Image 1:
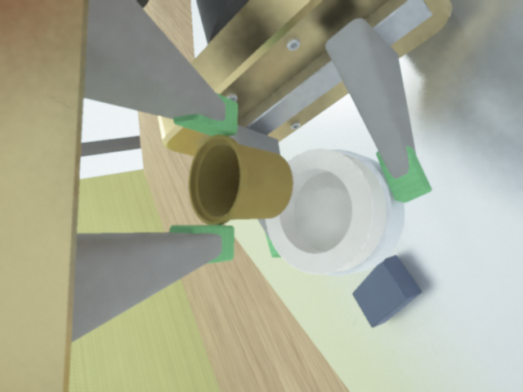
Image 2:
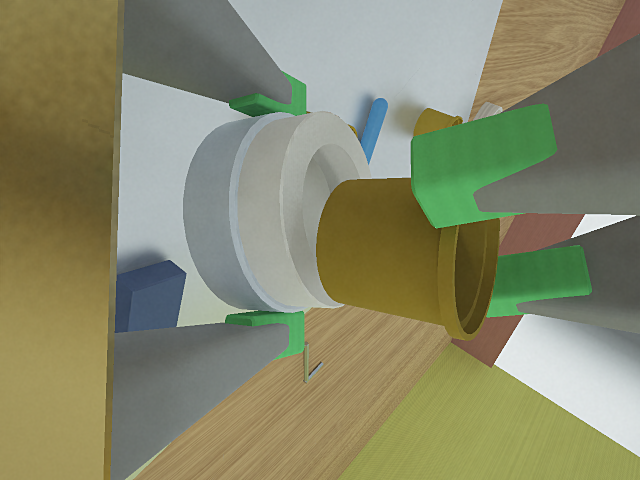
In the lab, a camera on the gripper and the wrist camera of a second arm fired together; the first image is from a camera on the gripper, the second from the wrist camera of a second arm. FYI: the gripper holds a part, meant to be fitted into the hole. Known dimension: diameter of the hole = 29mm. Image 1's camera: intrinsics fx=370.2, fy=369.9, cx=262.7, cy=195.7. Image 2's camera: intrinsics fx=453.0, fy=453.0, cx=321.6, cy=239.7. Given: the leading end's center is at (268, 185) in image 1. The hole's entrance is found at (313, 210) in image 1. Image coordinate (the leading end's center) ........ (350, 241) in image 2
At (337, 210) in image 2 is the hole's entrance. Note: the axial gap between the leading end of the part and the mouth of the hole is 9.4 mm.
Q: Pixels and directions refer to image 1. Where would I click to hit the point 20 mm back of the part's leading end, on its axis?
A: (221, 180)
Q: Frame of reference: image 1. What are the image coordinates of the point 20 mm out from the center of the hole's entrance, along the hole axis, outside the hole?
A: (276, 208)
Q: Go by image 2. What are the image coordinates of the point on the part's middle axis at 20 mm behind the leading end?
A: (459, 251)
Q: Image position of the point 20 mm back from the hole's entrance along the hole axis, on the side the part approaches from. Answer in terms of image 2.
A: (427, 204)
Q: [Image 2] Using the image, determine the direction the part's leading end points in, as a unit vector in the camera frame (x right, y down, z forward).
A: [-0.84, -0.08, 0.54]
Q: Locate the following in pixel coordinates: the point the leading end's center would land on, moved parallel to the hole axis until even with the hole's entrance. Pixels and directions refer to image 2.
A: (307, 242)
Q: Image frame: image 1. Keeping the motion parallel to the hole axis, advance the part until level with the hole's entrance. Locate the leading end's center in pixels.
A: (284, 187)
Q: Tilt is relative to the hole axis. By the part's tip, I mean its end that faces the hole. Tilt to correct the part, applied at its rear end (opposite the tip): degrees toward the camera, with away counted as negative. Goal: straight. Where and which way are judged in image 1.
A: 7°
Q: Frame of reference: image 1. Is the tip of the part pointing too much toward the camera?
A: Yes
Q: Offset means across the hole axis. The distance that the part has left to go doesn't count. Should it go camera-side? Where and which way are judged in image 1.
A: Yes.
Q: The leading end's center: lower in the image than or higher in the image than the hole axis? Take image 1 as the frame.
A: Higher
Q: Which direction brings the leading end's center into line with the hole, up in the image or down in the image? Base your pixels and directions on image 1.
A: Down
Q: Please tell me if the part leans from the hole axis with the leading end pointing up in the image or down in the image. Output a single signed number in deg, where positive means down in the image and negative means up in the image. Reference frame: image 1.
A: -1
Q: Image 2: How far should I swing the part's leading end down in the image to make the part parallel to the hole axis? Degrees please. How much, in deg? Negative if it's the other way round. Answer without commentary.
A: 6
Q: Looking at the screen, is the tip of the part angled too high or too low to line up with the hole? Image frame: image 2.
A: Too high
